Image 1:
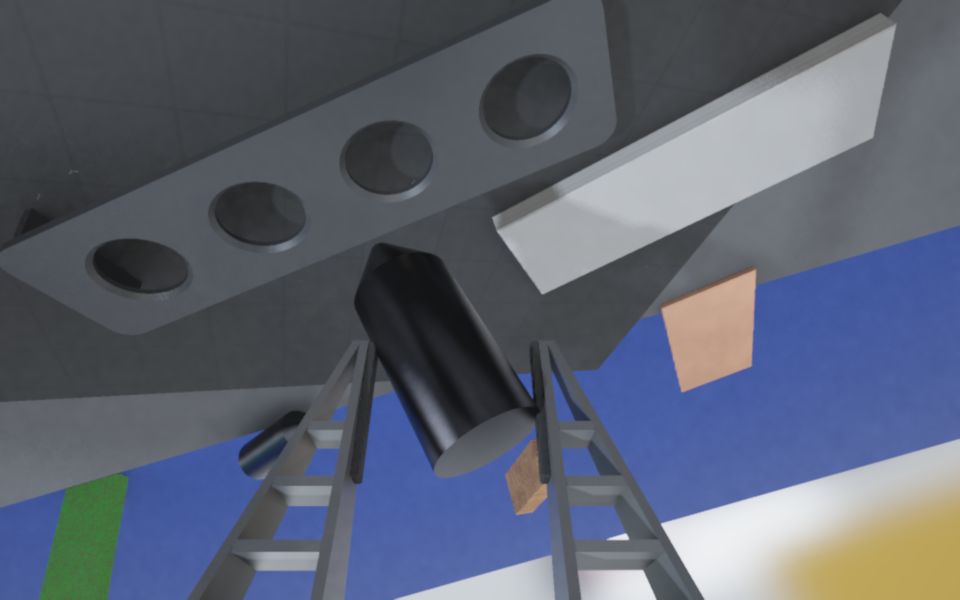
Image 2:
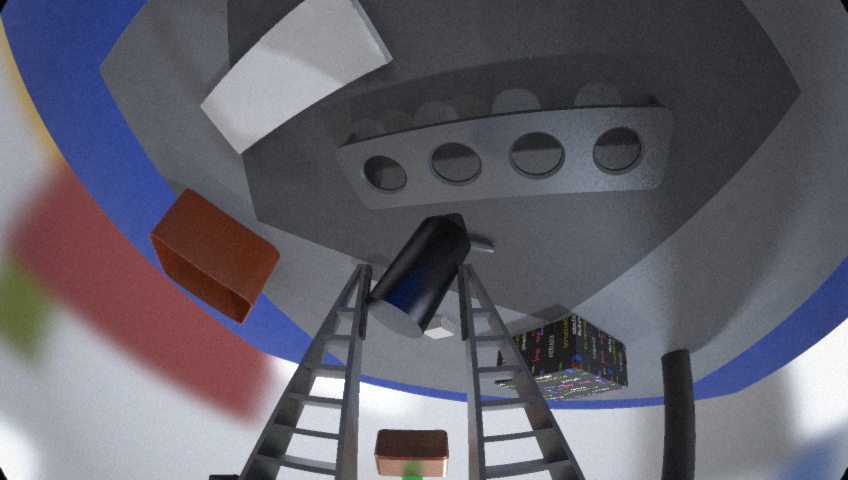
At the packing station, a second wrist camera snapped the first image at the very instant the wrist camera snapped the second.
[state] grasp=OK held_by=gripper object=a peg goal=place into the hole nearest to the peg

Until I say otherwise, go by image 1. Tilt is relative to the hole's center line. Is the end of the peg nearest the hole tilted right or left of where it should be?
left
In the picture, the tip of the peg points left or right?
left
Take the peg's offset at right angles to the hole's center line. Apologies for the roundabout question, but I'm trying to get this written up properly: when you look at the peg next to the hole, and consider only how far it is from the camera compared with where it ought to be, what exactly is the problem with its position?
It's too close to the camera
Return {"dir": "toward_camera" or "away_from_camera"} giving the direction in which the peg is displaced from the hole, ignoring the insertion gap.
{"dir": "toward_camera"}
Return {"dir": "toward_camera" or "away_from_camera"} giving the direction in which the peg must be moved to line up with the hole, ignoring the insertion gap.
{"dir": "away_from_camera"}
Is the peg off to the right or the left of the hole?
It's off to the left.
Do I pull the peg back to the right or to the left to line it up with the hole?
right
